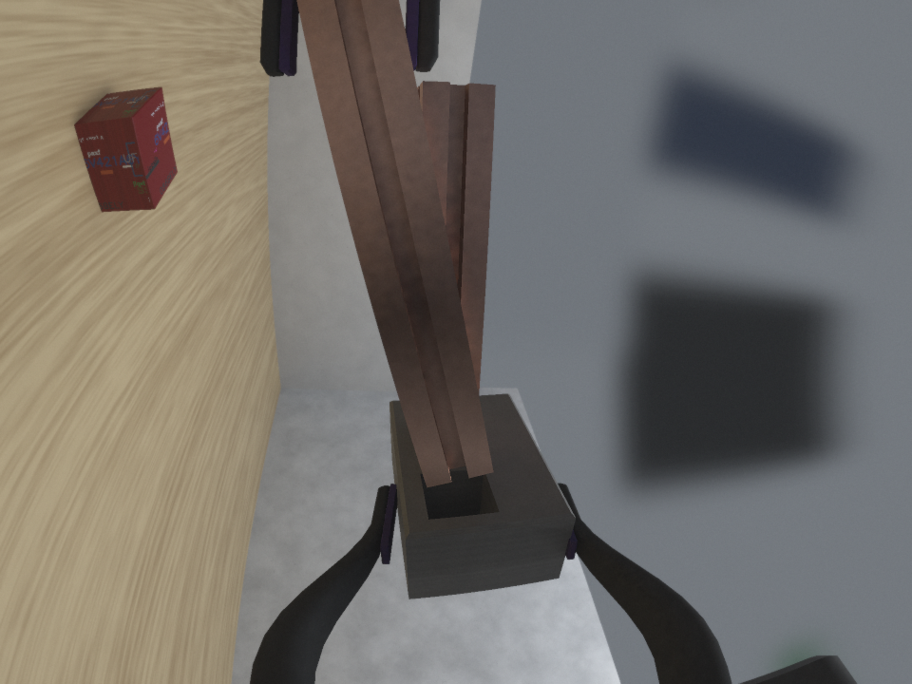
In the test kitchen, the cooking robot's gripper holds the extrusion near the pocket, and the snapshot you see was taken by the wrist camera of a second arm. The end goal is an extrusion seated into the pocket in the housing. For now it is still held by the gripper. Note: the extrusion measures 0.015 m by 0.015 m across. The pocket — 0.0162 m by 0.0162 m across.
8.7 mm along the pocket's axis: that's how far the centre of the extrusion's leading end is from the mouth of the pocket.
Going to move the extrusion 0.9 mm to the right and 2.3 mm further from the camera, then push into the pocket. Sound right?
Not yet. That move goes the wrong way. Tilt the extrusion's rear end 12° to the right and 5° further from the camera, pivoting on its tip. Twist it 2° anticlockwise, as seen from its rear end. Move the extrusion 0.9 mm to the right and 2.3 mm nearer to the camera. Then push it straight in.
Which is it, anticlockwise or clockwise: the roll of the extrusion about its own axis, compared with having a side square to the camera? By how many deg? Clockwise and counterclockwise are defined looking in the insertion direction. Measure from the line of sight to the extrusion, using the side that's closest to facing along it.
2° clockwise
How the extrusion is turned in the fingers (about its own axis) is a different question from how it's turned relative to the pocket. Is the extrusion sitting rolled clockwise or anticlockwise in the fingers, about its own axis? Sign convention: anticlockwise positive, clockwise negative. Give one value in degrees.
0
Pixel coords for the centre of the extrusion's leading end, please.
[455, 458]
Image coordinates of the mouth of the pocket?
[458, 492]
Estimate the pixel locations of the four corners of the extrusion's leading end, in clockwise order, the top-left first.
[421, 445], [481, 431], [493, 472], [427, 487]
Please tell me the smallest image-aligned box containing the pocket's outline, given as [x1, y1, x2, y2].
[420, 468, 499, 519]
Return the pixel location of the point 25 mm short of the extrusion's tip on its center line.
[433, 367]
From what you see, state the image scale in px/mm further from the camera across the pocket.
2.8
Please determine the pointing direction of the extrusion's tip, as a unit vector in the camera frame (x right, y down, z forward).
[0.18, 0.86, 0.47]
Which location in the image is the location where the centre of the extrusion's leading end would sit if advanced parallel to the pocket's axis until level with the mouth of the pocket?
[454, 485]
